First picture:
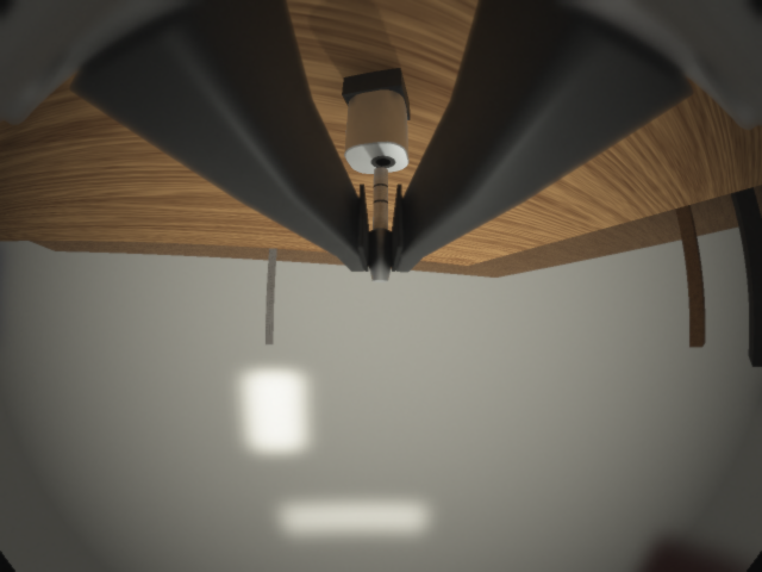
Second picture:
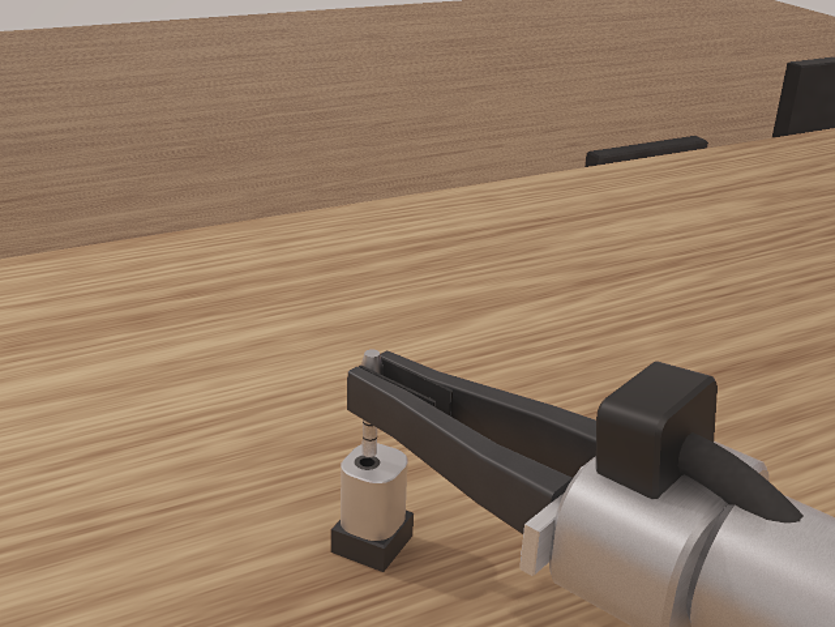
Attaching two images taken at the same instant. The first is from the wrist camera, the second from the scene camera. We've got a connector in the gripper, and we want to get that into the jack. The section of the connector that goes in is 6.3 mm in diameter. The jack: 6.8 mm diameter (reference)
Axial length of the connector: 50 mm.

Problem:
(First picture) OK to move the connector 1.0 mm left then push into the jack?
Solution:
Not yet. That move goes the wrong way. Shift the connector 1.0 mm right. Then push it straight in.

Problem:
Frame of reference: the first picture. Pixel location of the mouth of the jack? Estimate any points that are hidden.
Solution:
(383, 162)

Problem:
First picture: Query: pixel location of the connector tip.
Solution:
(380, 168)

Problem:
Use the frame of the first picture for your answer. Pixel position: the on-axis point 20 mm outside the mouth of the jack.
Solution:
(383, 202)

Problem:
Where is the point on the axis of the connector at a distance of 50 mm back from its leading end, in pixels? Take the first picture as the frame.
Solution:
(380, 281)

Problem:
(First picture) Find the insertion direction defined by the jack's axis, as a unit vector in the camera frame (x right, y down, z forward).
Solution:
[0.01, -0.99, 0.12]

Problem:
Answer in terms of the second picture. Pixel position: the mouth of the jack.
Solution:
(367, 462)

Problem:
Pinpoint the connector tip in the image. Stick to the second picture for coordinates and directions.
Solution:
(369, 454)

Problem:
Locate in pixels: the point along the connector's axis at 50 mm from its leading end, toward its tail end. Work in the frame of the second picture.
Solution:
(372, 353)

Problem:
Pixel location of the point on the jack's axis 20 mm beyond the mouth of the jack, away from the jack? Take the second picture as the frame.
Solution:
(368, 423)

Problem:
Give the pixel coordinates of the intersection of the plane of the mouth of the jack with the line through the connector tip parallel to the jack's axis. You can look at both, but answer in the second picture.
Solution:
(369, 461)

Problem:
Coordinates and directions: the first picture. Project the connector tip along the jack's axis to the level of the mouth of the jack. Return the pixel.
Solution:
(380, 161)
